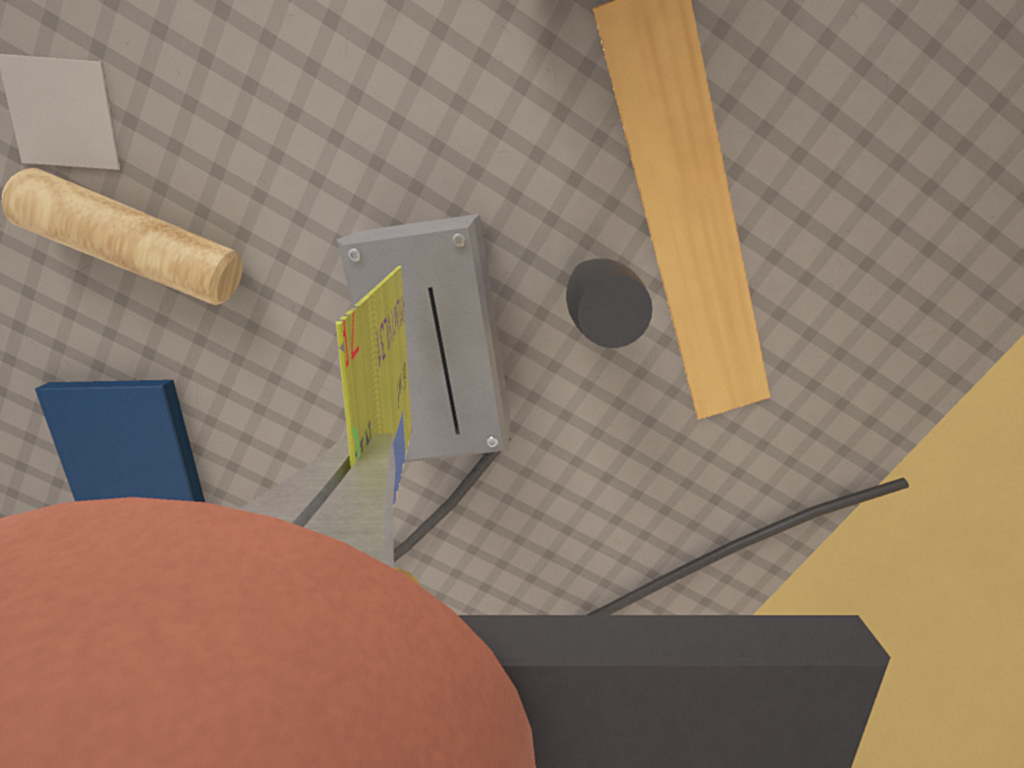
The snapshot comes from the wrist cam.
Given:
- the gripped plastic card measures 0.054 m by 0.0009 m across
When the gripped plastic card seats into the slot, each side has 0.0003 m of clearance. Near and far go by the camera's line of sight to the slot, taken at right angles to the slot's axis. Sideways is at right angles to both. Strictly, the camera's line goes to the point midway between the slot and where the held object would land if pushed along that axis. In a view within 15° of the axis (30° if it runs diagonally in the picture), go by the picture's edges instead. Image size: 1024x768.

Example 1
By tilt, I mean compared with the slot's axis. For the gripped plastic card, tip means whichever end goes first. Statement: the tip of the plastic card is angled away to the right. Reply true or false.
false
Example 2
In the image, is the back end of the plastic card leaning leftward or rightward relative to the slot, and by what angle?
Rightward, 3.3°
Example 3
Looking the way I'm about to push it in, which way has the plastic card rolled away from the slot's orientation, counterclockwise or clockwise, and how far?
Clockwise, 7.8°.
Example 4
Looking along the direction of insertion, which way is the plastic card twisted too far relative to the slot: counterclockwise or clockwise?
clockwise
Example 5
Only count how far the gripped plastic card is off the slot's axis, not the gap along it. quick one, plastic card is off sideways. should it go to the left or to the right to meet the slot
to the right
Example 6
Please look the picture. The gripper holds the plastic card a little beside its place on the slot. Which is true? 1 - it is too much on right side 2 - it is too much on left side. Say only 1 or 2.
2
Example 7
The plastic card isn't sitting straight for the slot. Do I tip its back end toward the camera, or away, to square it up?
Away
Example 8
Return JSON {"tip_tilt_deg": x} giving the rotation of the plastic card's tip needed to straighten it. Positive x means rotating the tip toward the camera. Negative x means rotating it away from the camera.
{"tip_tilt_deg": 4.7}
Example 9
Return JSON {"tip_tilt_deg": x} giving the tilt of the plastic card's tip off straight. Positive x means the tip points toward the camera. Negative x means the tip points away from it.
{"tip_tilt_deg": -4.7}
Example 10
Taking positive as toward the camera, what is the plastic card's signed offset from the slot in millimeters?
+2.9 mm
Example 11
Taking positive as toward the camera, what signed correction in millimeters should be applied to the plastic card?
-2.9 mm
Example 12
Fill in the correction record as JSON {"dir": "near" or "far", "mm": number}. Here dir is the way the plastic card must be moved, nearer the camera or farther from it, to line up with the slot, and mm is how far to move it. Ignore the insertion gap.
{"dir": "far", "mm": 2.9}
